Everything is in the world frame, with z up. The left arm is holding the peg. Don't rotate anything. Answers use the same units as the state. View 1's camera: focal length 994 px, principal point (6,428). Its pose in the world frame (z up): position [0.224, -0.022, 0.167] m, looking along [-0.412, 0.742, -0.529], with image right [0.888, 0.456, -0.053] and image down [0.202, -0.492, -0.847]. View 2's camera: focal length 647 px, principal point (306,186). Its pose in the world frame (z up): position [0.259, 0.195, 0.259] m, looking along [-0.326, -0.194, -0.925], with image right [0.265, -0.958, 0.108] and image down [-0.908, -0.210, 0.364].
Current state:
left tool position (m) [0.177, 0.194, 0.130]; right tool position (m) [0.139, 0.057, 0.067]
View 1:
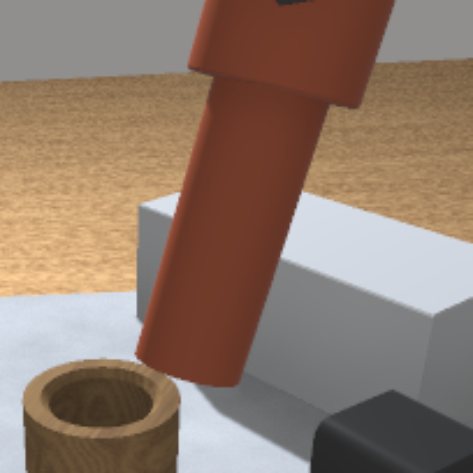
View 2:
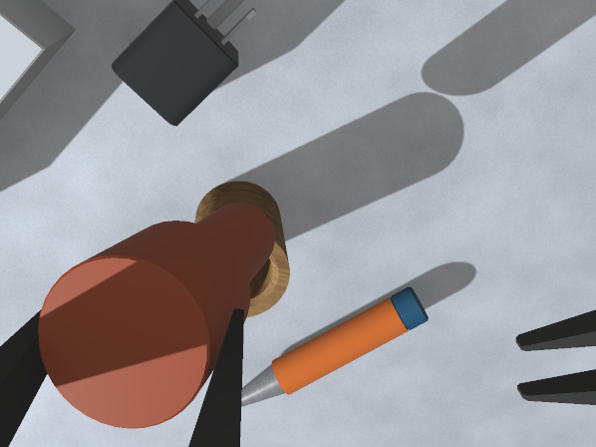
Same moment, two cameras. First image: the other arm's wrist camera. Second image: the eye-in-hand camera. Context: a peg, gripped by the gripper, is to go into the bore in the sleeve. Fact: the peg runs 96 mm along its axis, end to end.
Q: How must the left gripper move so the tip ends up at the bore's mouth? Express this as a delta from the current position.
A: [-0.019, -0.004, -0.009]

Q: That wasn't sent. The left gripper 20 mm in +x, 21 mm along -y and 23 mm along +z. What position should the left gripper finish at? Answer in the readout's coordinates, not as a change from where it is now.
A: [0.197, 0.173, 0.153]
